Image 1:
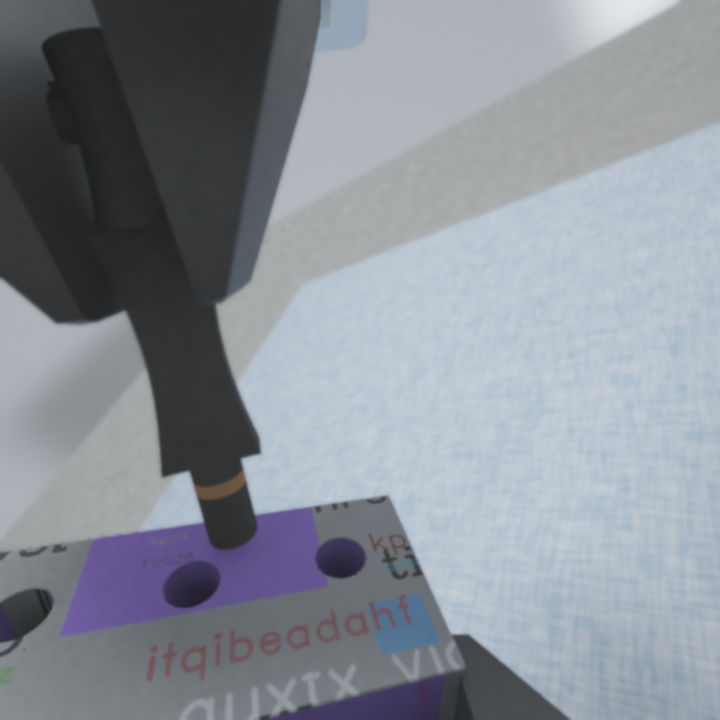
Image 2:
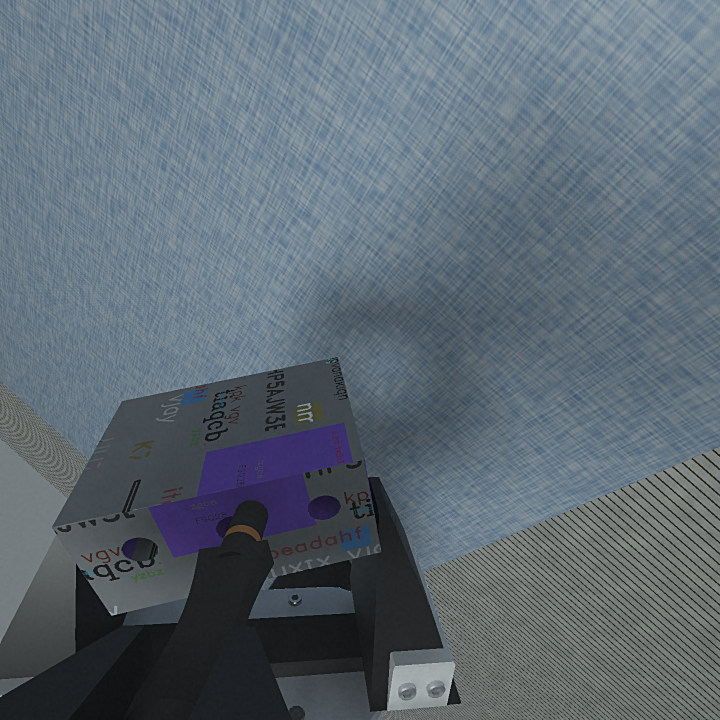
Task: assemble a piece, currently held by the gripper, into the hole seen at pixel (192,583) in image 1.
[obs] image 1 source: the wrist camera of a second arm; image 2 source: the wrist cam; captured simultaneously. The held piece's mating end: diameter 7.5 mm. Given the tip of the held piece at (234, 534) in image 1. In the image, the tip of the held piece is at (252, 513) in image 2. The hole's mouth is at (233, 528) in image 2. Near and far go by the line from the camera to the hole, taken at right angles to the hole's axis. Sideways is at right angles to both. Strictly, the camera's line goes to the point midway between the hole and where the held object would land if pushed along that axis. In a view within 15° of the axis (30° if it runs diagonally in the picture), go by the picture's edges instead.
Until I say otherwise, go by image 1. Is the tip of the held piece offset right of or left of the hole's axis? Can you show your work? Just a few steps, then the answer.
Tip at (234, 534), hole at (192, 583)
Gap along the axis ≈ 2.4 mm
Pushed straight in, it lands at (235, 545)
Its miss has a component of 48.6 px right
Scale that way ≈ 7.12 px/mm
Offset = 48.6 / 7.12 = 6.8 mm
Answer: Right
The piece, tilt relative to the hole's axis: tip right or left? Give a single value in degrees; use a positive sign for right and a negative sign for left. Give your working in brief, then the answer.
Tip at (234, 534)
50 mm back along its center line: (144, 196)
If it were straight, that would be at (195, 192)
The difference has a component of 50.0 px left
At about 9.21 px/mm, that's 50.0 / 9.21 = 5.4 mm
Its tail end leans asin(5.4 / 50) = 6° that way, so its tip points right
Answer: 6
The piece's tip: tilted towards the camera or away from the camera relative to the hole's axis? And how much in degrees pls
Towards, 11°
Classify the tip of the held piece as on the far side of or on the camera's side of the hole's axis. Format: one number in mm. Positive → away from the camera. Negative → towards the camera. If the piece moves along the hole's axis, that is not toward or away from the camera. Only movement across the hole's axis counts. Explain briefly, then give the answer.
Image 1: tip at (234, 534), hole at (192, 583)
Image 2: tip at (252, 513), hole at (233, 528)
Let g be the gap along the axis, d the offset away from image 1's camera, and s the offset to the right in image 1
s ≈ 6.8 mm
In image 1 it looks 4.9 mm out along the axis: 0.67 g + 0.74 d - 0.05 s = 4.9
In image 2 it looks -3.4 mm out along the axis: 0.73 g - 0.61 d - 0.32 s = -3.4
Solving: g = 2.4 mm, d = 4.9 mm
Answer: 4.9
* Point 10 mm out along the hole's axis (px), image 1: (182, 531)
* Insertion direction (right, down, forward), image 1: [-0.03, 0.90, 0.43]
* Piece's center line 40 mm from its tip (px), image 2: (189, 686)
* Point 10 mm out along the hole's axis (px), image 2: (229, 564)
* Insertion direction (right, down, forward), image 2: [-0.16, -0.46, 0.87]
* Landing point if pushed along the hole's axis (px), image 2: (252, 505)
